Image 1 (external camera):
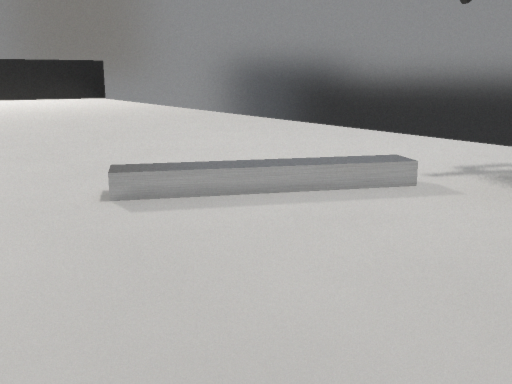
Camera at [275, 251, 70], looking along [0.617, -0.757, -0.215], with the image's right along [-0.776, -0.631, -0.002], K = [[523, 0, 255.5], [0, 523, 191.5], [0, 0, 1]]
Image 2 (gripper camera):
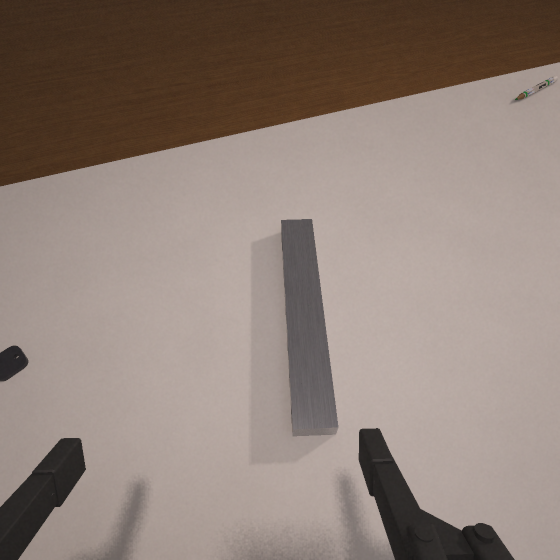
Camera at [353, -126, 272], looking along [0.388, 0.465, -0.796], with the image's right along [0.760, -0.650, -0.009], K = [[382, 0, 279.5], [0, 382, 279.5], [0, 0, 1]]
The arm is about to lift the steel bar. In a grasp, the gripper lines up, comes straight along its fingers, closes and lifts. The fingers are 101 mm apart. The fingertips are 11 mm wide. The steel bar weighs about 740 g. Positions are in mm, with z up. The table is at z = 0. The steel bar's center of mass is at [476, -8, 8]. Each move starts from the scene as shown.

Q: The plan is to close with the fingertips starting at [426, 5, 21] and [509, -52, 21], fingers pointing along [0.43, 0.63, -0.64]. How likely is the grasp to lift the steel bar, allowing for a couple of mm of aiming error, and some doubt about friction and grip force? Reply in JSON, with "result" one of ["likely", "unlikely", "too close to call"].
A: {"result": "unlikely"}

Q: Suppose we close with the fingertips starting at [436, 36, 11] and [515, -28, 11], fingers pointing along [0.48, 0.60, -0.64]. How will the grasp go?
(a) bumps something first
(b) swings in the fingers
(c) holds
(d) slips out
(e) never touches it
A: c

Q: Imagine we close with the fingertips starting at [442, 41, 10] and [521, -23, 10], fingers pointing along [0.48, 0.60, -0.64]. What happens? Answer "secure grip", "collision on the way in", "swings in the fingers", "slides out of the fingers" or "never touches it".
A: secure grip

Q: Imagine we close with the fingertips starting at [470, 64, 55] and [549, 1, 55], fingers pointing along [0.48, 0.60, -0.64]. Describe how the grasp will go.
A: The fingers miss it, and close on air.
